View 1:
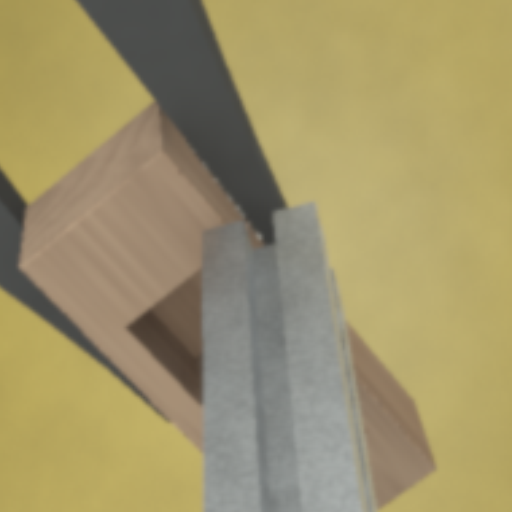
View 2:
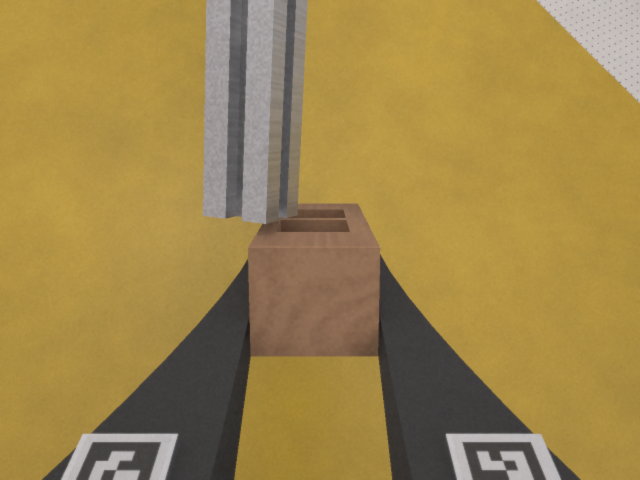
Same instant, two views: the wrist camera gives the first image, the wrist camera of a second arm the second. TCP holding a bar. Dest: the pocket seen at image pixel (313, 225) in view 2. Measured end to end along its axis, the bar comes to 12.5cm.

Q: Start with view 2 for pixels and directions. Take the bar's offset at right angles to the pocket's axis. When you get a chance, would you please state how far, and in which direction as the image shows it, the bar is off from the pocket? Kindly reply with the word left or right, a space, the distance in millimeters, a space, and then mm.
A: left 18 mm
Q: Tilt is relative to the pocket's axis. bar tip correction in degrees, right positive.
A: 3
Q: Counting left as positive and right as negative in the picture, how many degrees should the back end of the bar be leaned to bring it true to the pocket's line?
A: 3°
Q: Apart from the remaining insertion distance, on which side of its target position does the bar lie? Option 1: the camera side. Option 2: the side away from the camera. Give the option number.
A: 1
